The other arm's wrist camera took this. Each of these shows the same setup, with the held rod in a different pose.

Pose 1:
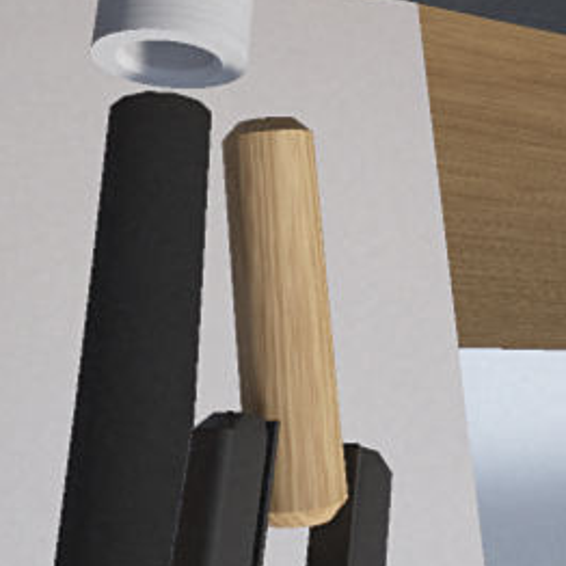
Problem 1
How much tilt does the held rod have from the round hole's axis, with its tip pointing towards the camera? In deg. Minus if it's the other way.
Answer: 10
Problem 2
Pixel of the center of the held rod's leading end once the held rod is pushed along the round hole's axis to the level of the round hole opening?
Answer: (270, 61)

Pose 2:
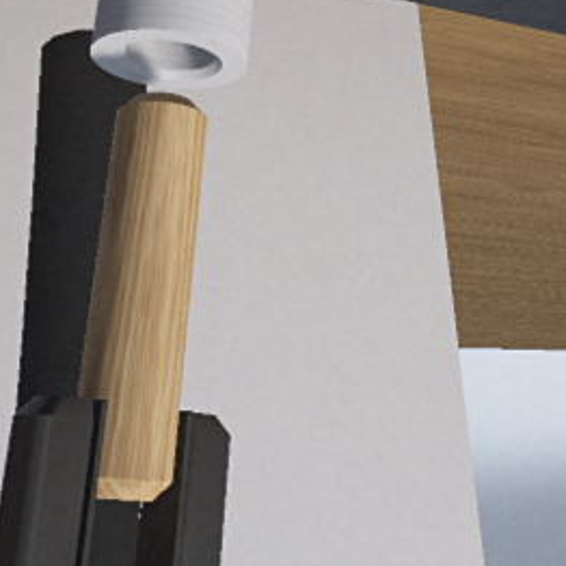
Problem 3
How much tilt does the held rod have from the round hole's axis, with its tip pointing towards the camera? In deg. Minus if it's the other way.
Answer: 0
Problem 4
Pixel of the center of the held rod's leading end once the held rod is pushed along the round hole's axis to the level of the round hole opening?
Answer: (169, 61)

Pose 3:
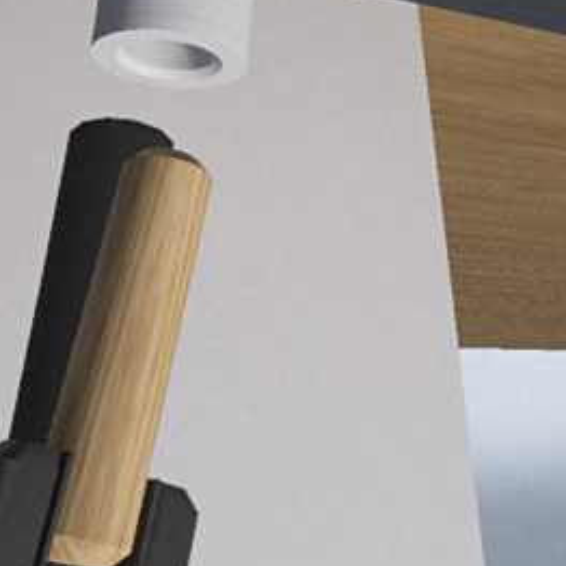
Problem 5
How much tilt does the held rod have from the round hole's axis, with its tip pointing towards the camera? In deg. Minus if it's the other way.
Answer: -6
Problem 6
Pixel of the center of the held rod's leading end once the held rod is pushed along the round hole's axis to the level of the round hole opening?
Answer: (182, 68)

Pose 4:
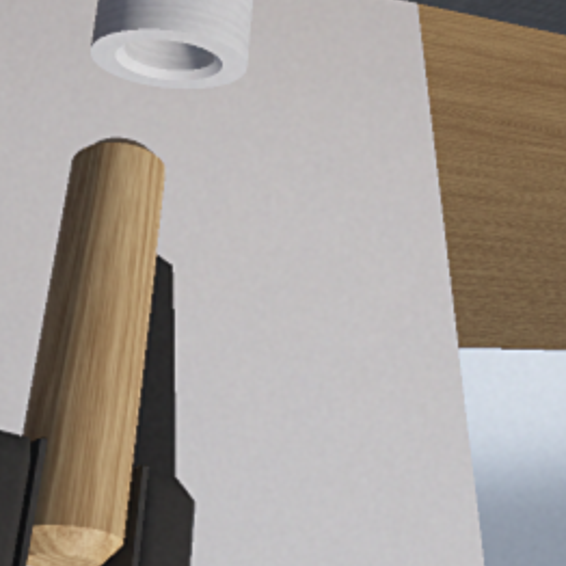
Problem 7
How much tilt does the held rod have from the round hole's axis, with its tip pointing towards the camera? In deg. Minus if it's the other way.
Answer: -15
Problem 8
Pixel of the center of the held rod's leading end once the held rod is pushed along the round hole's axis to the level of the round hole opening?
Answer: (133, 57)

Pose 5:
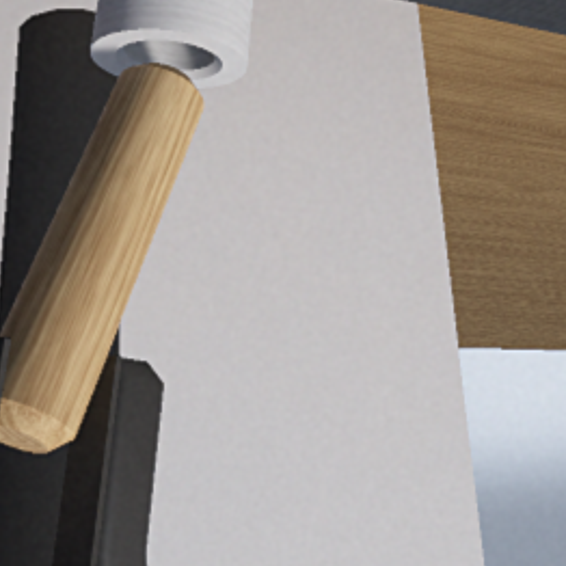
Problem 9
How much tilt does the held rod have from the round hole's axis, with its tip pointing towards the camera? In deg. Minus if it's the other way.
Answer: -12
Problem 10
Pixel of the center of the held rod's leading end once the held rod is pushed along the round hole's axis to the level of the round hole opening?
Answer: (169, 61)

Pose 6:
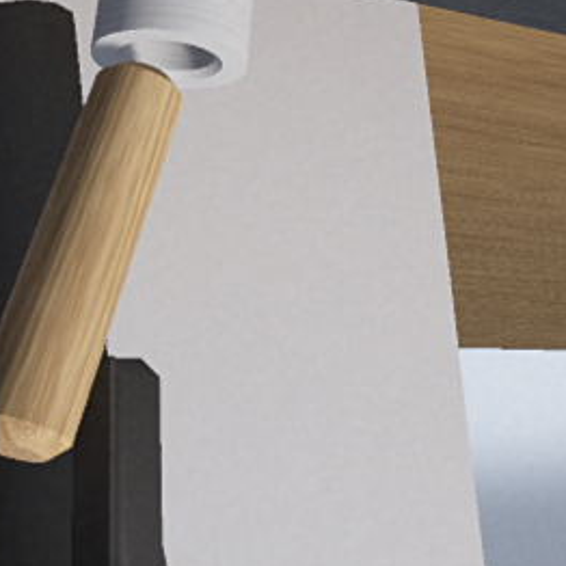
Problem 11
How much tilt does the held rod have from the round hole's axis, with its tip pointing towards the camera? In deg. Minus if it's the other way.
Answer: -9
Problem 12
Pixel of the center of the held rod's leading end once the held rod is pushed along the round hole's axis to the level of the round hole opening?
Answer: (146, 56)
